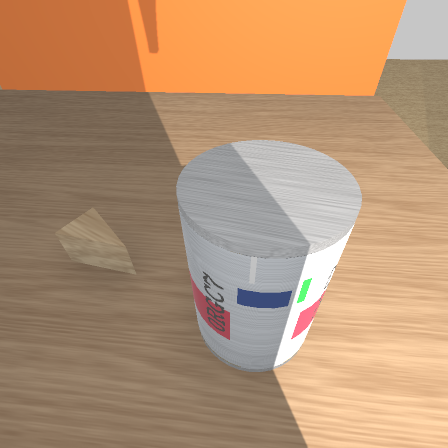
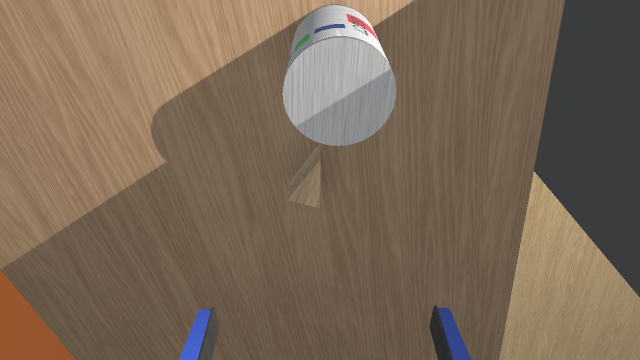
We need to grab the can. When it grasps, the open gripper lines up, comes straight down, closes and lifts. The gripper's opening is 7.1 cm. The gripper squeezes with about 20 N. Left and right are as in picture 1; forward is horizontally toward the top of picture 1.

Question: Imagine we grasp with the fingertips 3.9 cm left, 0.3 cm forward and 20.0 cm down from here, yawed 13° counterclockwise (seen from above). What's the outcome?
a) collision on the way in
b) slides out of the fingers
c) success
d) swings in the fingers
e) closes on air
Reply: e
